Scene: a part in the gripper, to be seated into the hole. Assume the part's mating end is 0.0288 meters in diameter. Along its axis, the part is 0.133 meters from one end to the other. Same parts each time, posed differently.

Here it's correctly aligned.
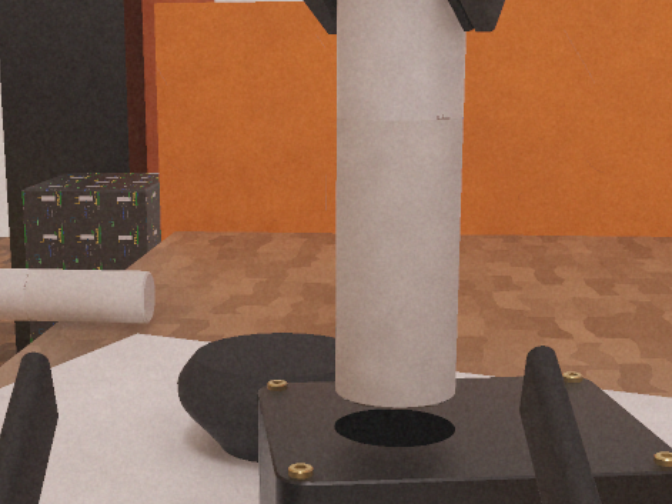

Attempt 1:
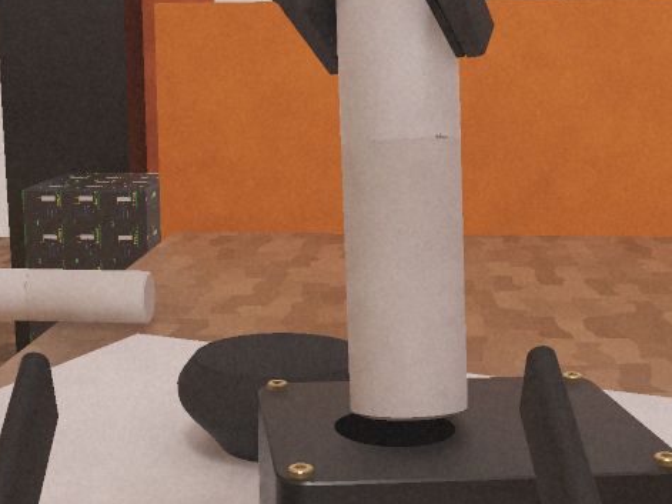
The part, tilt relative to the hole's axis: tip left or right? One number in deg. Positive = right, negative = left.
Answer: +3
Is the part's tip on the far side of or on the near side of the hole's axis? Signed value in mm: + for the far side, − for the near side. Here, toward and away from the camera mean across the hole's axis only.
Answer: +6.1
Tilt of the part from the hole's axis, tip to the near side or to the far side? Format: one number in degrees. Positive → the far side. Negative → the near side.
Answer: -8
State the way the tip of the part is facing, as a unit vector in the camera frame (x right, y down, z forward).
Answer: [0.04, 1.00, 0.09]

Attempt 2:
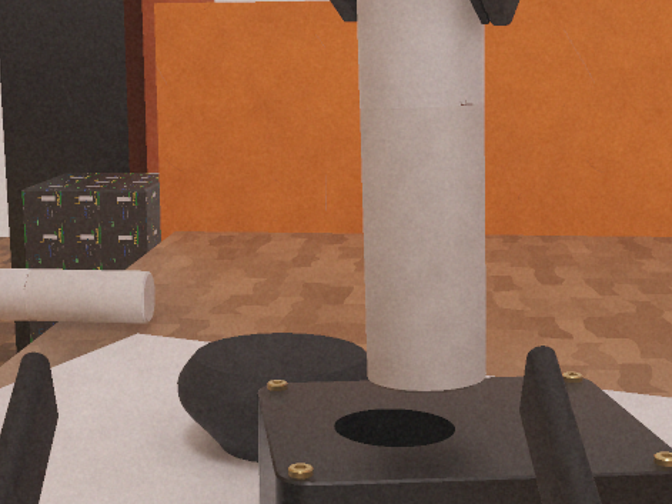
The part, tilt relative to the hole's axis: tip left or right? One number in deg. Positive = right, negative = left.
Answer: +2
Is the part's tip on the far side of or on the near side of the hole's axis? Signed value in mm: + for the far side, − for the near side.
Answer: +5.7
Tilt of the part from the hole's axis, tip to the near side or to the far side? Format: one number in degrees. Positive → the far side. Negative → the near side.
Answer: -1
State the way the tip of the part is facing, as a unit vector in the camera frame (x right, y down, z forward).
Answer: [0.05, 0.98, 0.21]

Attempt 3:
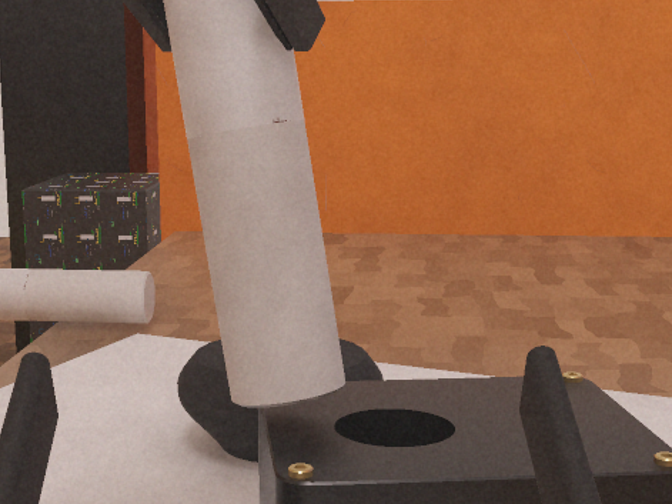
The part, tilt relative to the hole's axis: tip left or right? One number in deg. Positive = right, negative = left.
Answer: +9
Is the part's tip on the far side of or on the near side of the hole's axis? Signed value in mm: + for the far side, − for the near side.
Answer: +6.9
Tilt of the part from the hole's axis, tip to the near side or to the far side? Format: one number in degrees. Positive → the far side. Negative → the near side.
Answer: -5
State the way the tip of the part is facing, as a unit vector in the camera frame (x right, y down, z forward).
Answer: [0.16, 0.98, 0.13]

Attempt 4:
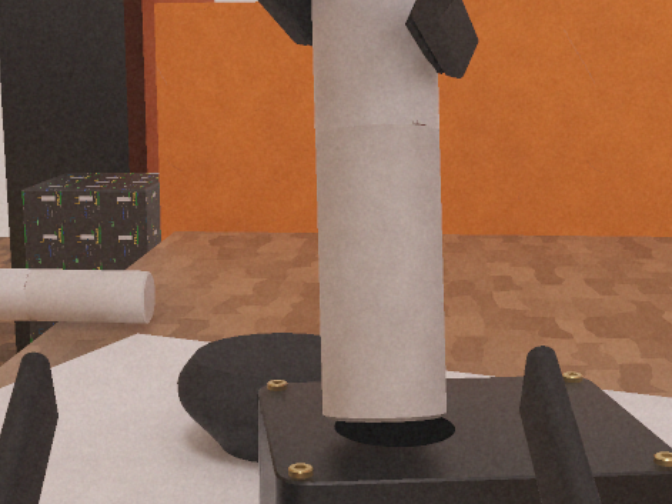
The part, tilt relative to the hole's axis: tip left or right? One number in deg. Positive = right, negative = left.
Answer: +2
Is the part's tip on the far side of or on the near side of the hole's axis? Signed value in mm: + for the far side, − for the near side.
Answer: -10.9
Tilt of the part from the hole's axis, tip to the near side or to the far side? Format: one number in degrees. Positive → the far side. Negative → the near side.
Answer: -13
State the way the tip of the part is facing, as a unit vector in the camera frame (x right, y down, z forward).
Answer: [0.03, 1.00, 0.00]

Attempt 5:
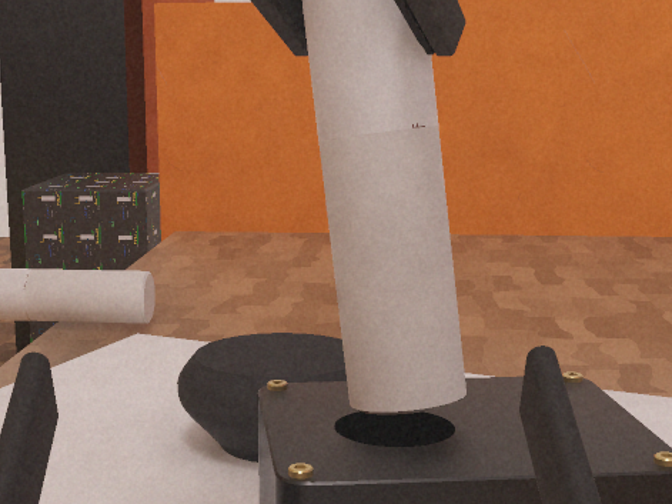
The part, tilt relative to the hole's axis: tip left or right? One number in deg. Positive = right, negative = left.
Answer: +7
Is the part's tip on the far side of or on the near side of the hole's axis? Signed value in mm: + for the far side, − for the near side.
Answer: +6.1
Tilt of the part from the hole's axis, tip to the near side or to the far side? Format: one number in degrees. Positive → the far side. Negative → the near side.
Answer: -5
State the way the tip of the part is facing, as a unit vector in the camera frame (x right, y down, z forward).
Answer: [0.12, 0.98, 0.12]
